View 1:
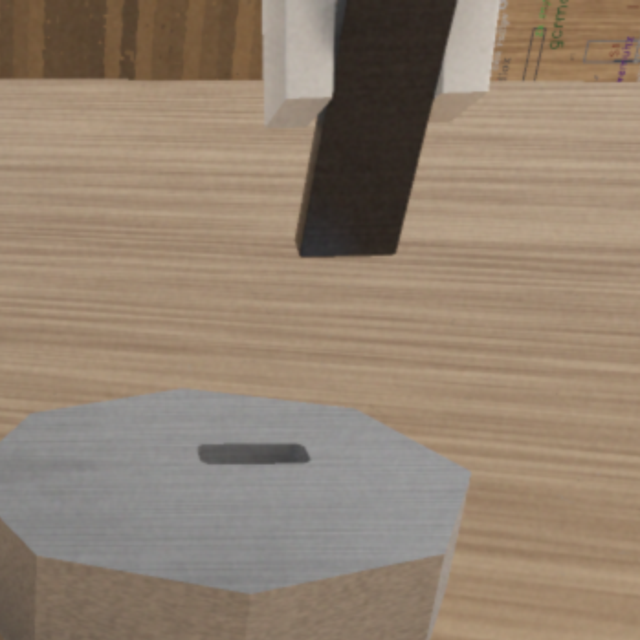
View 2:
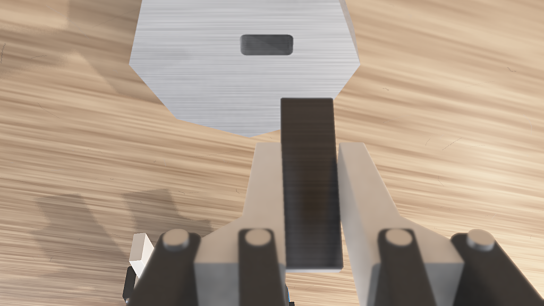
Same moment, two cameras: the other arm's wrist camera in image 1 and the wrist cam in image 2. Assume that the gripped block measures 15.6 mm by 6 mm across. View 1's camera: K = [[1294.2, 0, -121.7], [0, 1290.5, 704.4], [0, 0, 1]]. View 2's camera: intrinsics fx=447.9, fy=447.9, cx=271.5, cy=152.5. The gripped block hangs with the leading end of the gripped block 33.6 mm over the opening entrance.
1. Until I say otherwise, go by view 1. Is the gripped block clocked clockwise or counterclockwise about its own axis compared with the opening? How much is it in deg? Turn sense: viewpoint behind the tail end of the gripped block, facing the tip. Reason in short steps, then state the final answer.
Across its tip, its midline runs from (299, 250) to (389, 248)
Matched to the opening, that would run from (299, 250) to (389, 248)
So it's rolled about 0°
So: 0°

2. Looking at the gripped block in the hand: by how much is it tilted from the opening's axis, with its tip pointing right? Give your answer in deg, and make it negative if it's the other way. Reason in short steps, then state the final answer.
Tip at (344, 249)
30 mm back along its center line: (383, 62)
If it were straight, that would be at (373, 50)
The difference has a component of 11.0 px right
At about 6.97 px/mm, that's 11.0 / 6.97 = 1.6 mm
Its tail end leans asin(1.6 / 30) = 3° that way, so its tip points left
So: -3

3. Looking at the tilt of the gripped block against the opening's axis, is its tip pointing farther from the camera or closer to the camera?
farther

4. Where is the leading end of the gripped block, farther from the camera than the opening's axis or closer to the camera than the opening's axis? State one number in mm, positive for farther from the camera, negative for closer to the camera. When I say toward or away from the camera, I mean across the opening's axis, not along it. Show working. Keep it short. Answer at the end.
View 1: tip at (344, 249), opening at (252, 453)
View 2: tip at (306, 101), opening at (266, 45)
Let g be the gap along the axis, d the offset away from view 1's camera, and s the offset to the right in view 1
s ≈ 10.6 mm
In view 1 it looks 34.2 mm out along the axis: 0.93 g + 0.38 d - 0.01 s = 34.2
In view 2 it looks 16.4 mm out along the axis: 0.63 g - 0.76 d + 0.15 s = 16.4
Solving: g = 33.5 mm, d = 8.3 mm
So: 8.3

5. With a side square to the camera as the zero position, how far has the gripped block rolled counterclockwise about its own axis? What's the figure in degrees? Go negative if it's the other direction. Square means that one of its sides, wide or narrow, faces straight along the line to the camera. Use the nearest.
15

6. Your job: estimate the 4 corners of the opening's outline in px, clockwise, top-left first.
(195, 444), (302, 442), (312, 463), (201, 464)

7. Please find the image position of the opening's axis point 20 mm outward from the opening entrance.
(265, 342)

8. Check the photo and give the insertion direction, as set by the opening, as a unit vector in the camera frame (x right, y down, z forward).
[0.05, 0.84, 0.55]

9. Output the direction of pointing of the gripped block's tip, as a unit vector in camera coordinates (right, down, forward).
[0.07, 0.68, 0.73]

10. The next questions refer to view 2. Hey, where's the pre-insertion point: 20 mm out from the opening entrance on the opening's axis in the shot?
(266, 84)

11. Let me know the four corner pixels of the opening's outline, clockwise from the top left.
(239, 34), (293, 34), (292, 55), (240, 55)

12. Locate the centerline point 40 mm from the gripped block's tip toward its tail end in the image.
(310, 232)

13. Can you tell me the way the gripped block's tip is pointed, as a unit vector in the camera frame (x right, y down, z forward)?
[0.00, -0.92, 0.40]

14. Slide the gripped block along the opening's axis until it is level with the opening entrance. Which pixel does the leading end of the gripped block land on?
(301, 31)

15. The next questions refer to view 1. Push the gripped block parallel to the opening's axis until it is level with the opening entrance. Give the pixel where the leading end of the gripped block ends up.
(316, 439)

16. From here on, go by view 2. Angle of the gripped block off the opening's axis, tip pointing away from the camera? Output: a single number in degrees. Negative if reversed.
-14

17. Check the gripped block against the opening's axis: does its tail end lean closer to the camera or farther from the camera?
farther
